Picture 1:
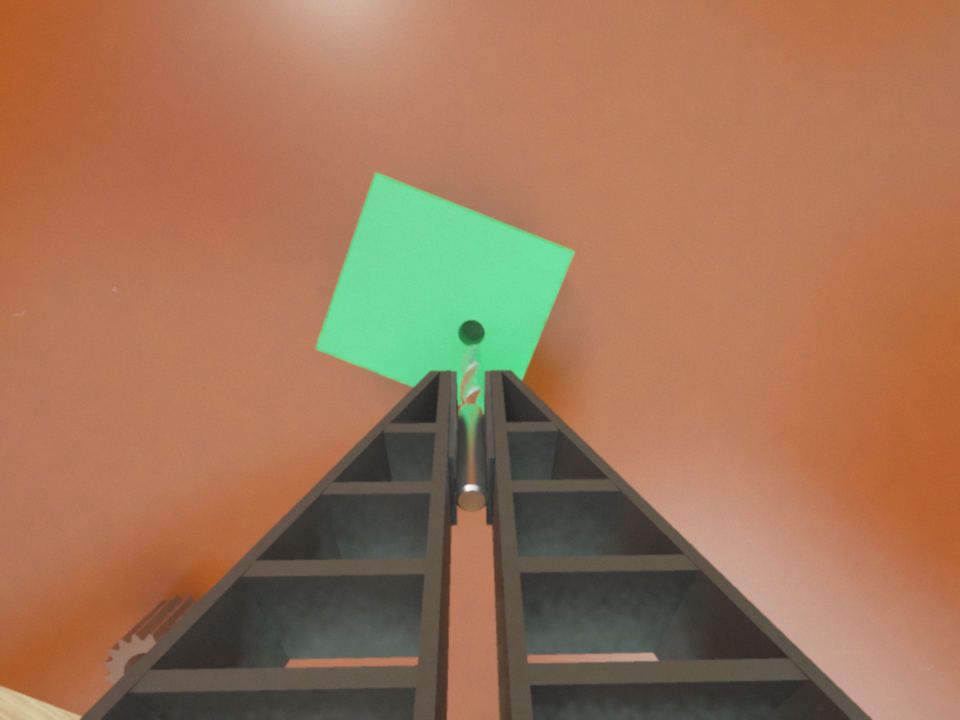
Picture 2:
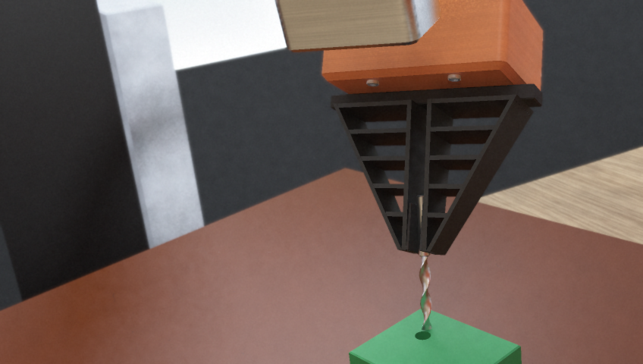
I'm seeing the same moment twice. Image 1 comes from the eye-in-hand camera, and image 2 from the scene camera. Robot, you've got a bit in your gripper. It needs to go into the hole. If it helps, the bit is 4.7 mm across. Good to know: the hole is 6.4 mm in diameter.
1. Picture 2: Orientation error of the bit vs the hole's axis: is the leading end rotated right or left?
left
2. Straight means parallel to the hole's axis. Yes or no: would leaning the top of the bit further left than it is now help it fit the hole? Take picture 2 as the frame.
yes
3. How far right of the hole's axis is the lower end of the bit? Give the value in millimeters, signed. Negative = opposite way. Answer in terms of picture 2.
1.8
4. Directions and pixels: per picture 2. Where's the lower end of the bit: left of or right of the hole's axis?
right
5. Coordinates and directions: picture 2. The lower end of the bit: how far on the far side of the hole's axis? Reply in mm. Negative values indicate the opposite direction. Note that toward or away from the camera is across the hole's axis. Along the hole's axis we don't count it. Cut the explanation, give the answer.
3.8
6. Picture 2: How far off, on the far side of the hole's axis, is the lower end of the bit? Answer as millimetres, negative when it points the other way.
3.8
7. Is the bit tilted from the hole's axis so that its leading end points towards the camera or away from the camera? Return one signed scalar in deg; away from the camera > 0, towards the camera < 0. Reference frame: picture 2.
-15
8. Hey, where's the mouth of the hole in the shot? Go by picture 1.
[471, 333]
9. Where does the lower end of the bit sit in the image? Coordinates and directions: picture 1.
[470, 351]
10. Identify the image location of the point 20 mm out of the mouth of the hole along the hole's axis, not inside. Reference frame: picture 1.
[465, 342]
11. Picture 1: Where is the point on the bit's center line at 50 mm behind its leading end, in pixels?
[471, 480]
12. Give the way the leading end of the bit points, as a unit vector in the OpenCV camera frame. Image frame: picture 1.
[-0.02, -0.40, 0.92]
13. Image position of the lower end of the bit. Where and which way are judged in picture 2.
[426, 329]
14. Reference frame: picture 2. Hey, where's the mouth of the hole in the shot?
[422, 335]
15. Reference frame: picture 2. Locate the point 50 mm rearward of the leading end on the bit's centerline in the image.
[422, 206]
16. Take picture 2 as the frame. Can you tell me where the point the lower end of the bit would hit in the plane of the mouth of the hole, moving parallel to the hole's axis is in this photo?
[426, 330]
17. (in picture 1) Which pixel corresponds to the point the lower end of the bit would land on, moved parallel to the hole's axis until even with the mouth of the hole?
[470, 350]
